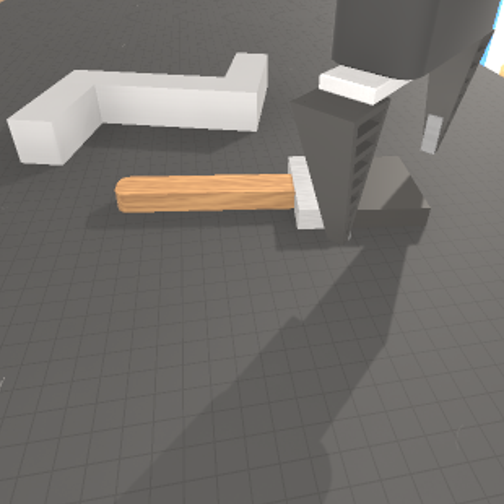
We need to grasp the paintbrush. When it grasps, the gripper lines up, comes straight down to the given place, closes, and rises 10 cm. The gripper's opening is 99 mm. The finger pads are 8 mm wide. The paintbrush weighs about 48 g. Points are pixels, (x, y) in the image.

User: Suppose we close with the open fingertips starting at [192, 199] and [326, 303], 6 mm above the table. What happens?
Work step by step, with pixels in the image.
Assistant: Way in: a finger hits the paintbrush at [197, 187].
Answer: A finger hits the paintbrush on the way in.
